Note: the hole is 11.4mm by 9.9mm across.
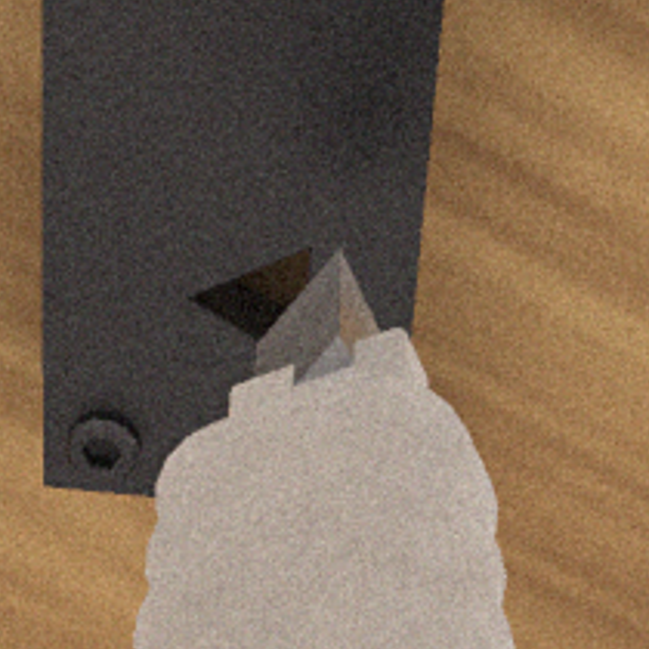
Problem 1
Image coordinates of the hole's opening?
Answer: (266, 305)
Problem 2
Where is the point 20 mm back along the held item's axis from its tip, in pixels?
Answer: (327, 468)
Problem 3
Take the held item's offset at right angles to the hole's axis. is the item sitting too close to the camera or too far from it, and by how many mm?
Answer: too close to the camera, 9 mm
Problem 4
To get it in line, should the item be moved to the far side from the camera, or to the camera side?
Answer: To the far side from the camera, 9 mm.
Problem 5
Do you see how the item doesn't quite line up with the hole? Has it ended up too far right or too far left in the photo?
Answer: It's ended up too far right.
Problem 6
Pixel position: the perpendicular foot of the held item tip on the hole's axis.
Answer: (245, 409)
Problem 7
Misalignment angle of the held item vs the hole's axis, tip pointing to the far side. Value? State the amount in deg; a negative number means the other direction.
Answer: 1
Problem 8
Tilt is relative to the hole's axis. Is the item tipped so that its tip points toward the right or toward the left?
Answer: Its tip points toward the left.
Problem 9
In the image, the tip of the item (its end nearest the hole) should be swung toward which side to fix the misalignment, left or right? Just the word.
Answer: right
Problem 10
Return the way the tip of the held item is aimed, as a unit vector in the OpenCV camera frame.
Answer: [0.02, -0.44, 0.90]
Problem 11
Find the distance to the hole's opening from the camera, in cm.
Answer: 16.1 cm
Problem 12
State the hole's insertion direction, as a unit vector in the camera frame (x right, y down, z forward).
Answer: [0.08, -0.45, 0.89]
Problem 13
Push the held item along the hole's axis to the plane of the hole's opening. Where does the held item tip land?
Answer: (343, 216)
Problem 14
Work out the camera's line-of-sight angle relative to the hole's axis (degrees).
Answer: 30
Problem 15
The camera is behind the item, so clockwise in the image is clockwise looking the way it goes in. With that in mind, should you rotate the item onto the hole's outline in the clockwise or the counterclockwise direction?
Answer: Rotate it in the clockwise direction.
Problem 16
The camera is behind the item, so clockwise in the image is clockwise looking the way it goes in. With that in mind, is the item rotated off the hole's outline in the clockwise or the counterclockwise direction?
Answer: It's rotated off in the counterclockwise direction.
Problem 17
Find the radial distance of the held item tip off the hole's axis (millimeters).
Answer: 11
